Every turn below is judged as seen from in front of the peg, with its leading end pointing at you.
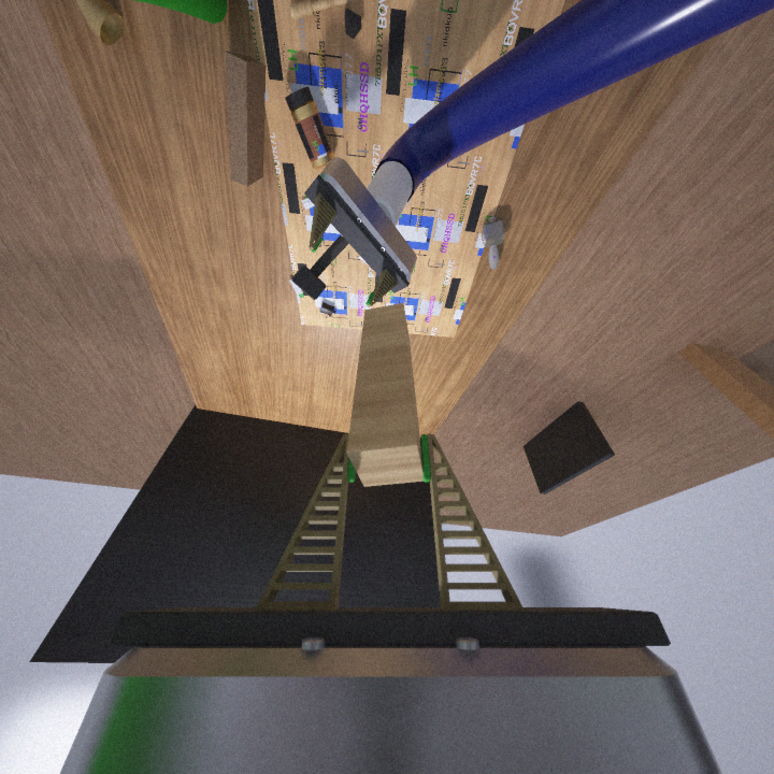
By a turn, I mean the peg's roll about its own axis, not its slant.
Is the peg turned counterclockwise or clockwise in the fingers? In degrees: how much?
11 degrees clockwise
